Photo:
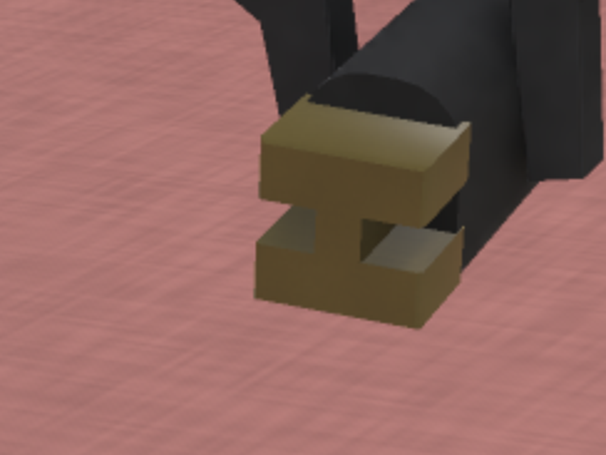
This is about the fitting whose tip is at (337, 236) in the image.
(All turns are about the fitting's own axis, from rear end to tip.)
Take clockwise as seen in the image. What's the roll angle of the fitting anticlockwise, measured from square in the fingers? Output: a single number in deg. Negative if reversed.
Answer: -12.3
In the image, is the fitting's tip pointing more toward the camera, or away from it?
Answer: Toward
